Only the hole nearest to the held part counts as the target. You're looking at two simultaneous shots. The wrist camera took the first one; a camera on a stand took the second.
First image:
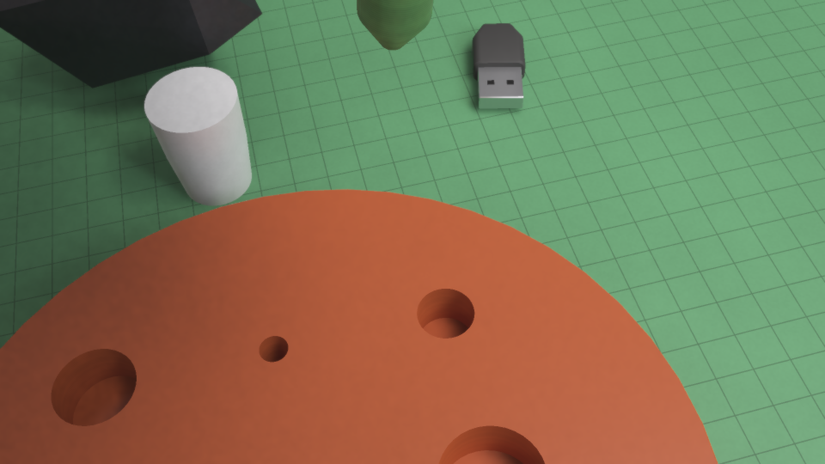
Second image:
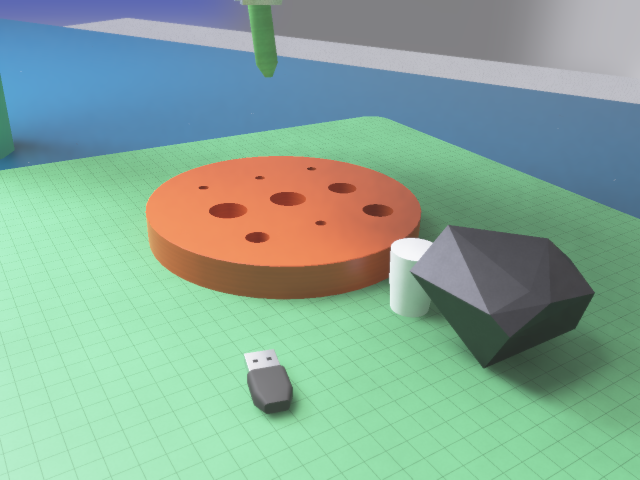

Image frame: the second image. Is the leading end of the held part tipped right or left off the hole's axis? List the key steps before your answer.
Leading end at [268, 77]
20 mm back along its center line: [262, 29]
If it were straight, that would be at [268, 29]
The difference has a component of 6.1 px left
At about 2.36 px/mm, that's 6.1 / 2.36 = 2.6 mm
Its tail end leans asin(2.6 / 20) = 7° that way, so its leading end points right
Final answer: right
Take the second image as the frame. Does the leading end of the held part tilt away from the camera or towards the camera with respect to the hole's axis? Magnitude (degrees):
5° towards
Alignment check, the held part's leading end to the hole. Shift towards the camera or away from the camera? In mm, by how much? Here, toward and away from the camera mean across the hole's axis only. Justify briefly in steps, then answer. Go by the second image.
The second image: leading end at [268, 77], hole at [257, 237]
The first image: leading end at [392, 40], hole at [445, 313]
Let g be the gap along the axis, d the offset away from the second image's camera, and s the offset to the right in the second image
s ≈ 6.0 mm
In the second image it looks 70.3 mm out along the axis: 0.89 g + 0.45 d - 0.01 s = 70.3
In the first image it looks 36.0 mm out along the axis: 0.51 g - 0.84 d + 0.18 s = 36.0
Solving: g = 76.6 mm, d = 4.9 mm
Final answer: 4.9 mm towards
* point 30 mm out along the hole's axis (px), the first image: [445, 226]
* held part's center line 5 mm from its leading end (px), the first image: [394, 13]
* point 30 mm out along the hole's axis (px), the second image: [256, 179]
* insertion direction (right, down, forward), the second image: [-0.03, 0.89, 0.45]
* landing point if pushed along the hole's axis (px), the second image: [269, 232]
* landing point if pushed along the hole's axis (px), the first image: [412, 327]
